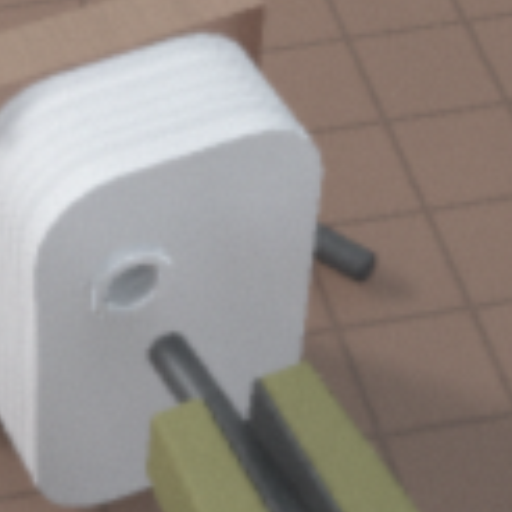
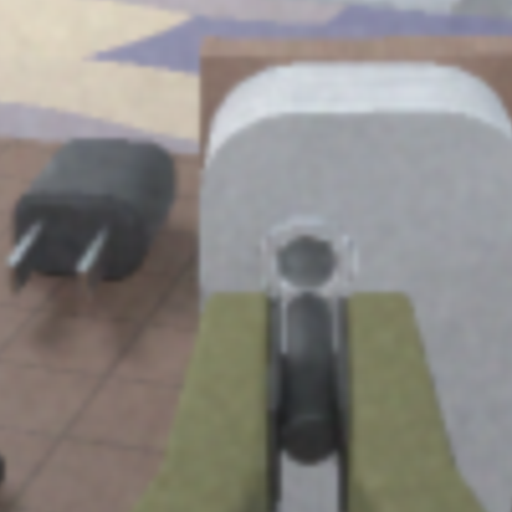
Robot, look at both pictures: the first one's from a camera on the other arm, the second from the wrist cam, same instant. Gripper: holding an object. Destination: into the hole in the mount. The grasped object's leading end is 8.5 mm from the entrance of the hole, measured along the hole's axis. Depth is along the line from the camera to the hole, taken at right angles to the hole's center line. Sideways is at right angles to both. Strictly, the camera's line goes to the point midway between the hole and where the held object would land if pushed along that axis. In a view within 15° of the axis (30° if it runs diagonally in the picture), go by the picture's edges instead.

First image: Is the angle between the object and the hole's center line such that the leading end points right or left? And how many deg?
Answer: Left, 2°
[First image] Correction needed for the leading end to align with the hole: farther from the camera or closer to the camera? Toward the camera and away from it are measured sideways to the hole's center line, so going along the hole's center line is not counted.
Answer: Closer
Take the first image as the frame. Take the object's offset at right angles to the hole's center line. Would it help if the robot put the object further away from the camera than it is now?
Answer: No
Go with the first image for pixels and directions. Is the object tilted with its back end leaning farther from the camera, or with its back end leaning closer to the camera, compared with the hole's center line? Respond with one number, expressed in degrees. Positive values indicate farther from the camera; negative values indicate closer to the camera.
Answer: -5
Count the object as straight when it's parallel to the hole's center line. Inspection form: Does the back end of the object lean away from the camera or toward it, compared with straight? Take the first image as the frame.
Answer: The back end leans 5° toward the camera.
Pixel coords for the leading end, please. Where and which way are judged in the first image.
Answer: (165, 347)
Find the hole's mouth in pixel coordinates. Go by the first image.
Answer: (133, 288)
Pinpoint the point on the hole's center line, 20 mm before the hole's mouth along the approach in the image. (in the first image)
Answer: (209, 405)
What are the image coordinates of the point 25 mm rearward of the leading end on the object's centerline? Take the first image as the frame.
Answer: (265, 488)
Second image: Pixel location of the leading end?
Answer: (308, 312)
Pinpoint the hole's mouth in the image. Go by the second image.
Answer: (307, 265)
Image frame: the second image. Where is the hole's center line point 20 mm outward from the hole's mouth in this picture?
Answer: (307, 345)
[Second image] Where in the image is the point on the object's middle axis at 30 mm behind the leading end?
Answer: (309, 428)
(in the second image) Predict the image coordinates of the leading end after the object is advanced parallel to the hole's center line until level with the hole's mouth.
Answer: (308, 280)
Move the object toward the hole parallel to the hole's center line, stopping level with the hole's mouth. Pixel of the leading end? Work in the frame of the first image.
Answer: (134, 298)
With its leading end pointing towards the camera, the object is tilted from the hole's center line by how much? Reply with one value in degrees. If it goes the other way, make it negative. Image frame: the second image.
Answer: -6
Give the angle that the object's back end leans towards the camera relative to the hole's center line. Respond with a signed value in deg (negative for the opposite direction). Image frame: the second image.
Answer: 6
